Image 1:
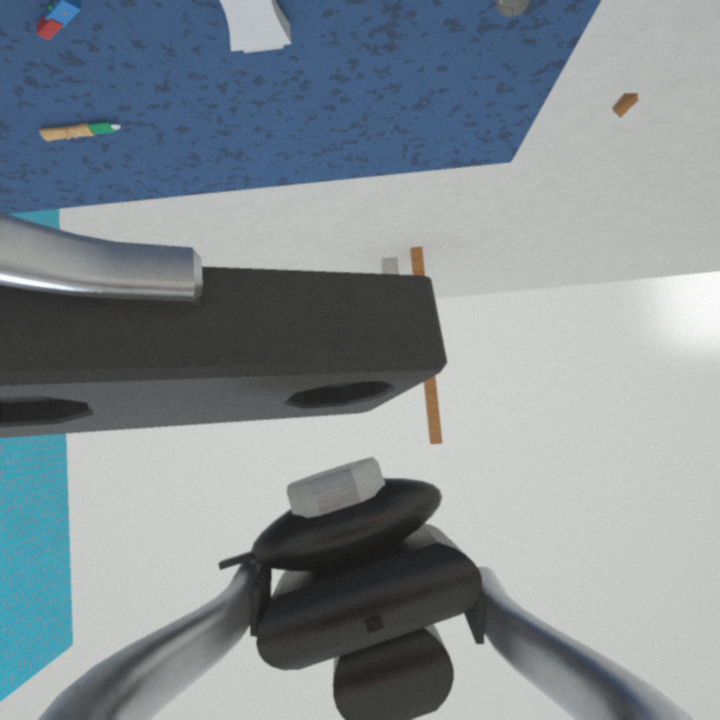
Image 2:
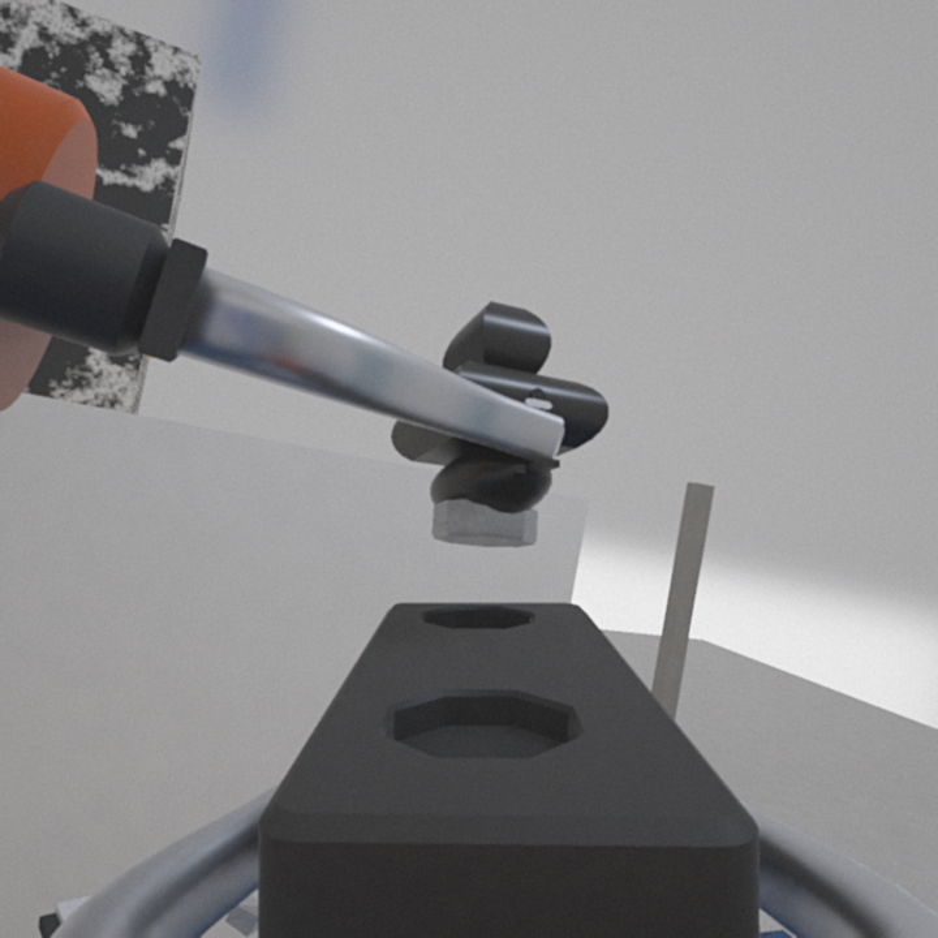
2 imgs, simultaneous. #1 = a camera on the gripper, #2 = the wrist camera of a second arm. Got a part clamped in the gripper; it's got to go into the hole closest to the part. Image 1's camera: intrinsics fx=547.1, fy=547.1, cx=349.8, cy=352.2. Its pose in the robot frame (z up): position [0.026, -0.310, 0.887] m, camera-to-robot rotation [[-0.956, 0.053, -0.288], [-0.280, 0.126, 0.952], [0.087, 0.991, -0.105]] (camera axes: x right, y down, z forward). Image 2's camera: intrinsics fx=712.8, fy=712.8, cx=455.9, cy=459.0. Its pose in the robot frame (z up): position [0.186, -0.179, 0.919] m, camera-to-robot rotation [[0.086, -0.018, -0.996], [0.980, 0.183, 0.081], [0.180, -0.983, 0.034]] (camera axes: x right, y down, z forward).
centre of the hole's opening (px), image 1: (340, 395)
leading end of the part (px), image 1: (331, 470)
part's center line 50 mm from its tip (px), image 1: (383, 643)
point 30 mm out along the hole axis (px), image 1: (353, 495)
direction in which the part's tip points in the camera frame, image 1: [-0.30, -0.94, 0.14]
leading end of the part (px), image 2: (483, 541)
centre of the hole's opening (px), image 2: (478, 616)
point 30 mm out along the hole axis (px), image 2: (477, 512)
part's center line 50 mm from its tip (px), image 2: (492, 373)
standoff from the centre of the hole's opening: 22.0 mm
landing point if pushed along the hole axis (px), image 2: (484, 620)
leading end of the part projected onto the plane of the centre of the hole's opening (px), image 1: (322, 397)
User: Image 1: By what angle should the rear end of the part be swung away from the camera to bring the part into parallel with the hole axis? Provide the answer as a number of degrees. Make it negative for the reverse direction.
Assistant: -7
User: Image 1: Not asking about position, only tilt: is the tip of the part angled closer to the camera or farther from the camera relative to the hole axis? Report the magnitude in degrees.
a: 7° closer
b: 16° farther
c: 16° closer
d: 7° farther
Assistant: a
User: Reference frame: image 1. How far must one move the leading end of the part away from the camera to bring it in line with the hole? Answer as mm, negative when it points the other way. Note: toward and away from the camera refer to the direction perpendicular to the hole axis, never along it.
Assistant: 0.4
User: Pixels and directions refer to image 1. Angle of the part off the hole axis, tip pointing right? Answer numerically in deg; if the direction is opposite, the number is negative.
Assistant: -10
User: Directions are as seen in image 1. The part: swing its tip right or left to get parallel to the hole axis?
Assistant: right
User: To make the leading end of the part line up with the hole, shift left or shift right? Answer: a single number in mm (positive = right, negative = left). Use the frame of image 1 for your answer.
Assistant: 5.5
